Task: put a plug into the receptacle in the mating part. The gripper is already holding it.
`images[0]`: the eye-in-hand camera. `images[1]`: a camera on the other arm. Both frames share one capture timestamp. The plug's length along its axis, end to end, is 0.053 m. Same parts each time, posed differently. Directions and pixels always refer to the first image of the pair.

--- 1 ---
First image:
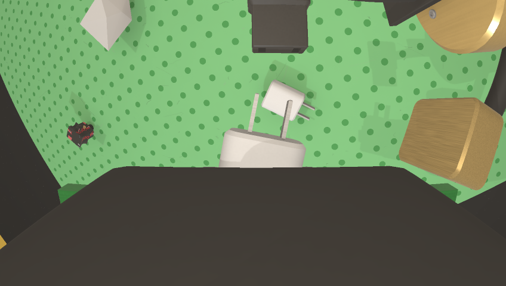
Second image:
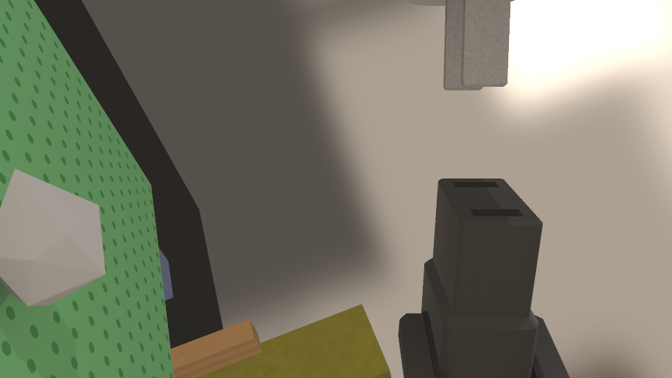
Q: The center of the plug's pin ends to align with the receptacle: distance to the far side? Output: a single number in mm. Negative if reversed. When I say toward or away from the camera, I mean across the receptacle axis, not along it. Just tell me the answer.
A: -3
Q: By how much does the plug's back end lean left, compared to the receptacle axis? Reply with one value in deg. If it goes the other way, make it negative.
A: 12
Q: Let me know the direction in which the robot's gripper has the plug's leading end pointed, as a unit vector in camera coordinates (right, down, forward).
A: [0.19, -0.97, -0.13]

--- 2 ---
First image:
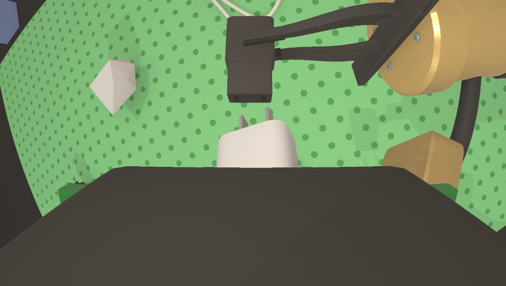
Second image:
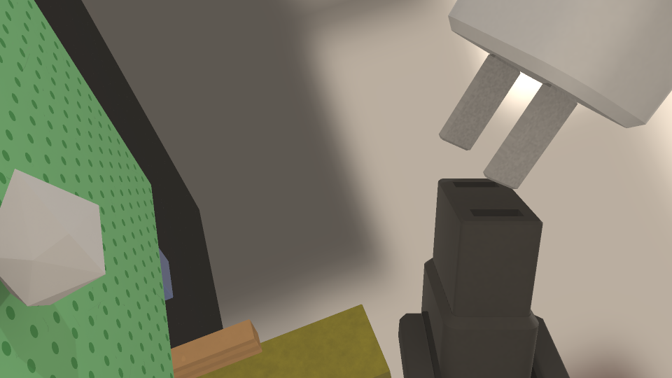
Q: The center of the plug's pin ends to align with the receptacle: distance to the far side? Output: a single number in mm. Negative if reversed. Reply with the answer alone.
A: -3
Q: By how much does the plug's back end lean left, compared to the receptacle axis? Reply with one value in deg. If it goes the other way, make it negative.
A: -1
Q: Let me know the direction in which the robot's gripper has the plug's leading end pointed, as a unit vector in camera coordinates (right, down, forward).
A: [-0.02, -0.78, 0.62]

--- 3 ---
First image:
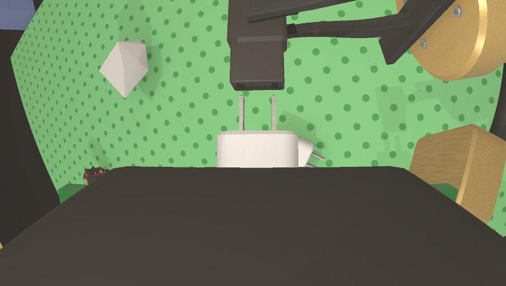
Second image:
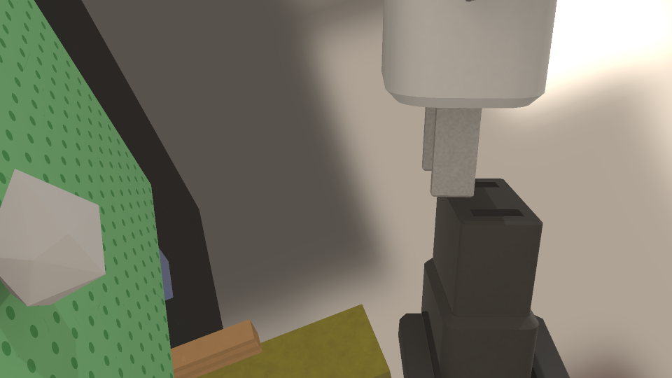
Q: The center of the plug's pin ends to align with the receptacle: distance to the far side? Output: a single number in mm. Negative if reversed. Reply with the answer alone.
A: -7
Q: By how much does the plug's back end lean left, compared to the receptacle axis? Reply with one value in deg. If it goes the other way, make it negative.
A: 0
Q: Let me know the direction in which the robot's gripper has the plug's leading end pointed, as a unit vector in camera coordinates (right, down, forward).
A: [0.00, -1.00, 0.08]
